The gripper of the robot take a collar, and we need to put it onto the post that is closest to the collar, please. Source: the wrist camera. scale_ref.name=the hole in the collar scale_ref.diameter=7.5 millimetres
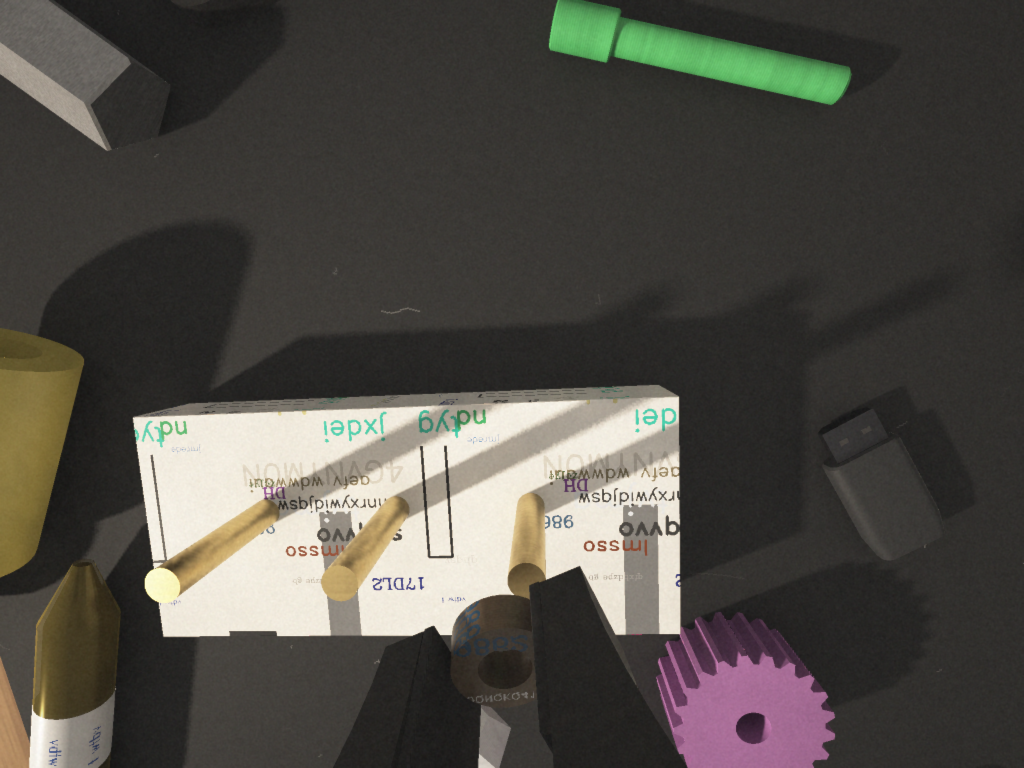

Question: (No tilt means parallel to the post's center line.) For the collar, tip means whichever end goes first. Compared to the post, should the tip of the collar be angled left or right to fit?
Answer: Right.
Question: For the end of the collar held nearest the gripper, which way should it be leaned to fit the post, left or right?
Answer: left
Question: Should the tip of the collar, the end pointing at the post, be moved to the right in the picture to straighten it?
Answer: Yes
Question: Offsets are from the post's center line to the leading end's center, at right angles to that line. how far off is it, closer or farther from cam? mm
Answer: farther, 0.9 mm
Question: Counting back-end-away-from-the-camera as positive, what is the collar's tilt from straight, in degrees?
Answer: 14 degrees
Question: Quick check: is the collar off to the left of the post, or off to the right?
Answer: It's off to the left.
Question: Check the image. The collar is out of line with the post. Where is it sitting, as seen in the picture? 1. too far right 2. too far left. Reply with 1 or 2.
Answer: 2
